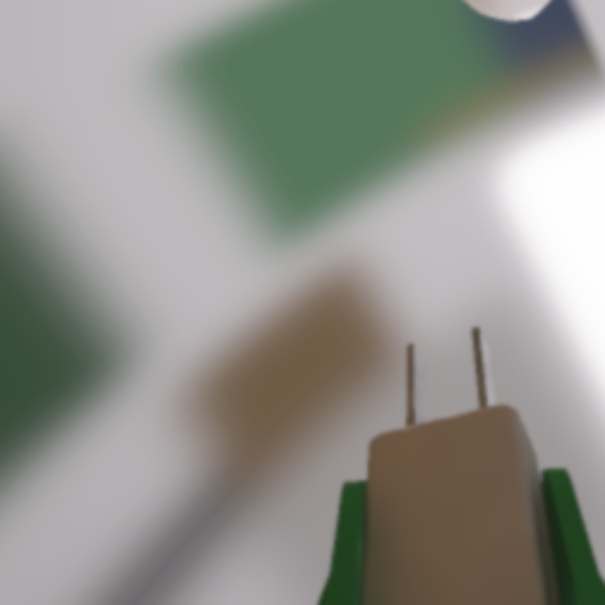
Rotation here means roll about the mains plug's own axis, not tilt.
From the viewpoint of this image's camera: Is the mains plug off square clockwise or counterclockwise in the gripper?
counterclockwise

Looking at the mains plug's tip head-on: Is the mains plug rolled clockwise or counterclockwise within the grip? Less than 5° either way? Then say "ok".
clockwise

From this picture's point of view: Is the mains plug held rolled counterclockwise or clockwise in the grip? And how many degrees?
counterclockwise, 16.6°
